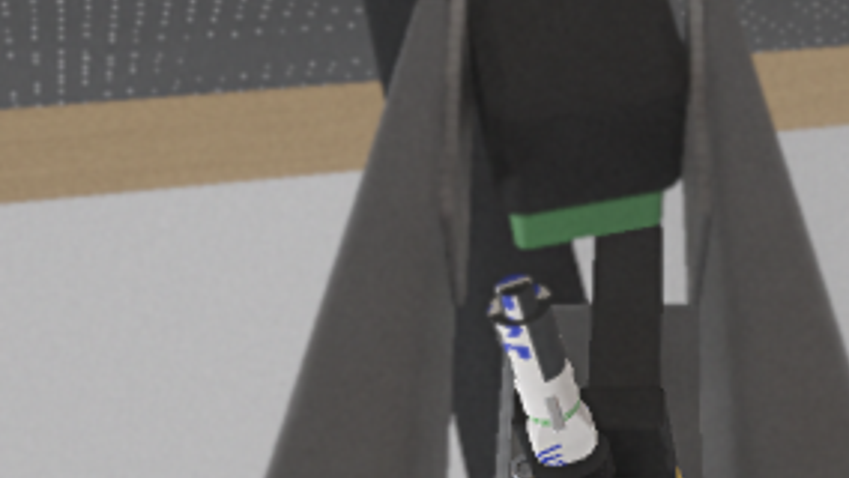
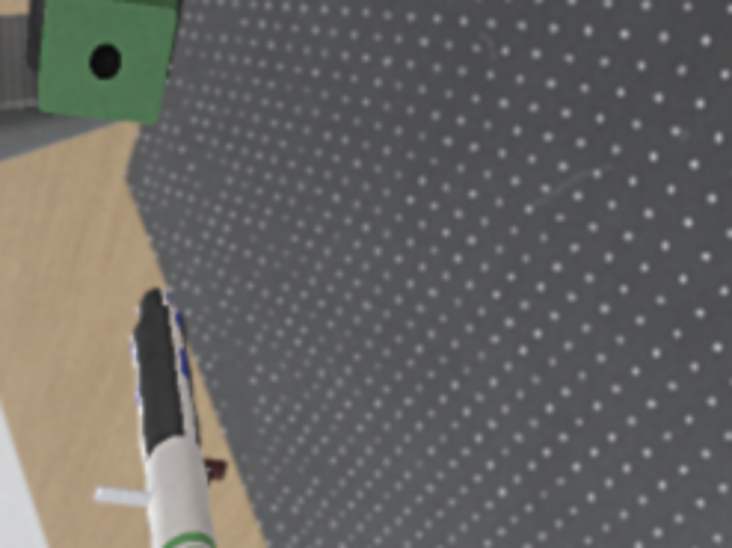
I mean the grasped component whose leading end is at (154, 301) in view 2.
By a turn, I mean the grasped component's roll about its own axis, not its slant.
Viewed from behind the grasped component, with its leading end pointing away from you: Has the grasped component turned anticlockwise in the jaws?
No
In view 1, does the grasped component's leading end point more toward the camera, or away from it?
Toward
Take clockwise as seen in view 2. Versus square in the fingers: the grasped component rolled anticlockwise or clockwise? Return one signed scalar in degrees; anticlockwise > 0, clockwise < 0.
-19
